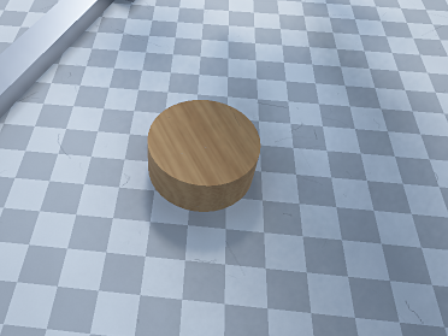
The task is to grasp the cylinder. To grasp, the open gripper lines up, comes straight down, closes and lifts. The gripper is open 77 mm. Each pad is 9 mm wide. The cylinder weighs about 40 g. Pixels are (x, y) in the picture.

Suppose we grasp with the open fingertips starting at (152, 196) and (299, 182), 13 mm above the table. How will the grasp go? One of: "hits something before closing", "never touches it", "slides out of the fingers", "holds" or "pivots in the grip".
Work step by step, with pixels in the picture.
Way in: clear.
The fingers overlap it by 11 mm from their tips.
They meet a corner or a slope.
That's too steep for friction to hold.
Answer: slides out of the fingers
